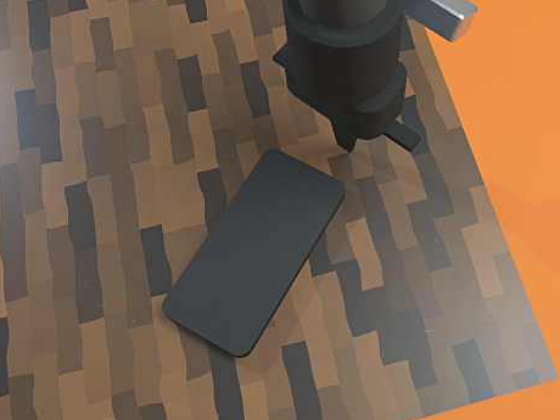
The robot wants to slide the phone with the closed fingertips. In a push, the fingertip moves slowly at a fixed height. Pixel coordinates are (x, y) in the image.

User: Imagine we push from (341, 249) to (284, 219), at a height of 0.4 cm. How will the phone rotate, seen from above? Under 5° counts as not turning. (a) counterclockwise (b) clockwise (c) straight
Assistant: a
